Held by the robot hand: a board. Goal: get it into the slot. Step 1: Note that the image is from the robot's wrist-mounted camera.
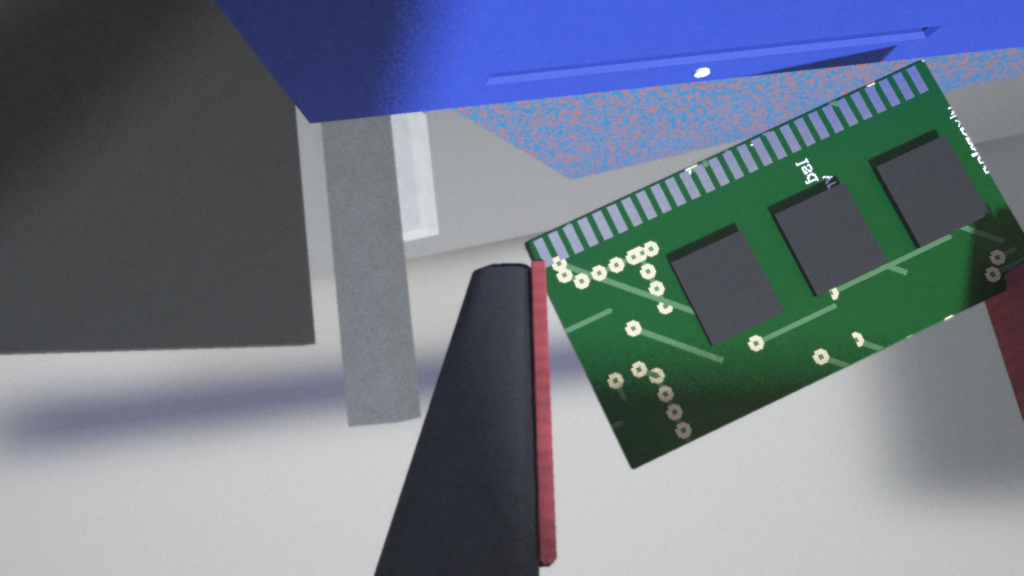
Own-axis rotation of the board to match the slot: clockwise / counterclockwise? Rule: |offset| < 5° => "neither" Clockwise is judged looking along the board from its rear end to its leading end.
neither
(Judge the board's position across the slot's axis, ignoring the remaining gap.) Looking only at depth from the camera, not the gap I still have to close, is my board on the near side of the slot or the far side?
It's on the far side.
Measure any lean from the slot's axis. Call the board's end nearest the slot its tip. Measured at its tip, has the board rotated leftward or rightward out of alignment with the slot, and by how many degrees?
Leftward, 17°
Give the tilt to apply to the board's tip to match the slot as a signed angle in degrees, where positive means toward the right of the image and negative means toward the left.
+17°
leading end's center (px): (724, 151)
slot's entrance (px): (712, 55)
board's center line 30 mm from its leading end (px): (839, 368)
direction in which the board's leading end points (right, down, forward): [-0.42, -0.90, 0.12]
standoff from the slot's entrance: 12.1 mm
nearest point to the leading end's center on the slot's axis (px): (726, 147)
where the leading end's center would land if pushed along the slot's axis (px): (709, 60)
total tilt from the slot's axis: 18°
